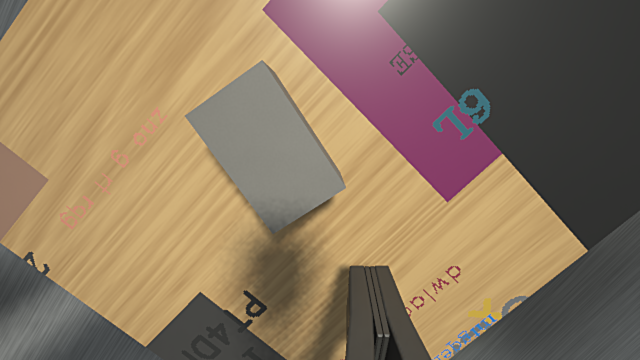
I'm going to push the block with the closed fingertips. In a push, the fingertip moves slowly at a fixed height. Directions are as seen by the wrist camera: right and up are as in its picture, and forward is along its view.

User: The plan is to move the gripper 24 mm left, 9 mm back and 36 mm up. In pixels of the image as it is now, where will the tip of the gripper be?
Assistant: (305, 196)

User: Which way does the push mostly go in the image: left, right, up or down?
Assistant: up

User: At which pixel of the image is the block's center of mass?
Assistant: (273, 148)

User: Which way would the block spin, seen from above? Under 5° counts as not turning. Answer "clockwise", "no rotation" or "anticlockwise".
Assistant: no rotation

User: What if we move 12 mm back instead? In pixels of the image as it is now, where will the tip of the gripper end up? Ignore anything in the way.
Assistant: (372, 299)
